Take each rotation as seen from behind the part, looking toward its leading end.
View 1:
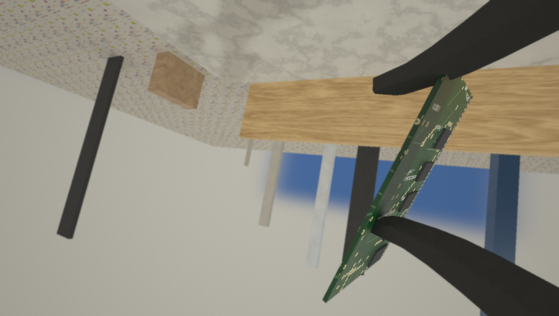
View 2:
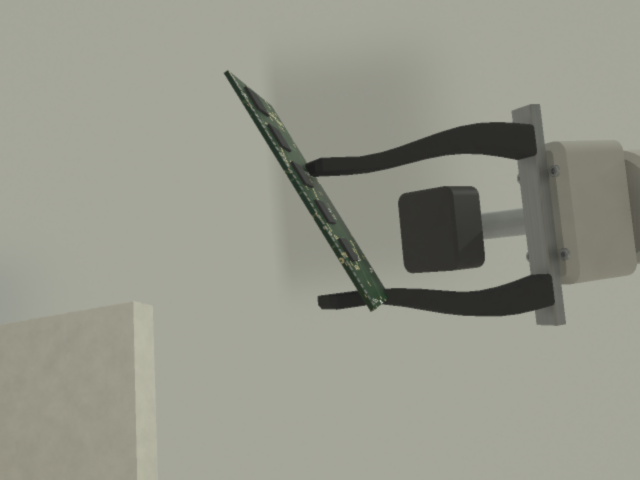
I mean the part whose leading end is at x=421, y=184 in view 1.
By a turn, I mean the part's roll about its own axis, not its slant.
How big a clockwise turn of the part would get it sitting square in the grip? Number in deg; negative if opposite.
-26
